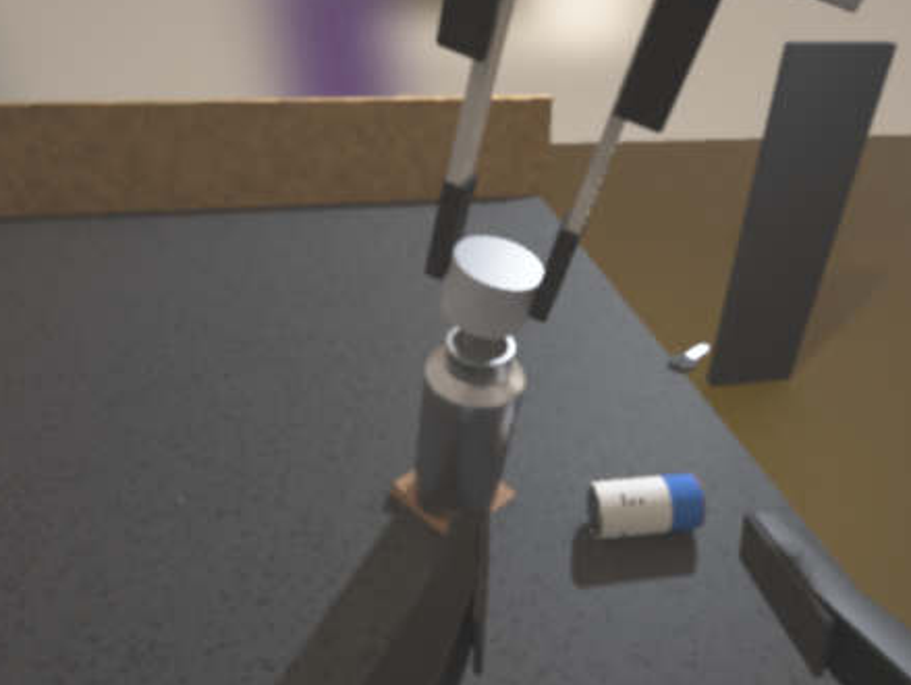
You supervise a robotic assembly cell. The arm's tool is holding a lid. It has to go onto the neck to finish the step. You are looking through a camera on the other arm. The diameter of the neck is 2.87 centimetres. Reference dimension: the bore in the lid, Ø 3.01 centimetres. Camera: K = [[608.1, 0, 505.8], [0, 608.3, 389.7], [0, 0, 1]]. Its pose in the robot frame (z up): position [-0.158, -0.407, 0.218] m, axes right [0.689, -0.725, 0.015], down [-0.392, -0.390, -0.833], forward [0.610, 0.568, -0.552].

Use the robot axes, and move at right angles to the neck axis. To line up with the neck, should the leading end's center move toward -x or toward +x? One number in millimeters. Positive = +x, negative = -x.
0.5
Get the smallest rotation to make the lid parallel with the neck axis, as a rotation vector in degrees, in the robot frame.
[-5, -3, -1]
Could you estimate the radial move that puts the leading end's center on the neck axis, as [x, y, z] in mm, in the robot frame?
[0.5, -0.8, -0.2]
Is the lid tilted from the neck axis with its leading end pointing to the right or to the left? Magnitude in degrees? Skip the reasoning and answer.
Left, 6°
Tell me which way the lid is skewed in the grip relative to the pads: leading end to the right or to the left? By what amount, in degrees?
0°
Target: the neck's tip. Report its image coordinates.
(481, 342)
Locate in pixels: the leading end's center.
(484, 310)
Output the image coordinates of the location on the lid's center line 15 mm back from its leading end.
(493, 279)
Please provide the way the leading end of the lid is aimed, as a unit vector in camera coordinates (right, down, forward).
[-0.27, 0.70, 0.66]
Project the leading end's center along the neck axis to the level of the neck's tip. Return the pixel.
(478, 342)
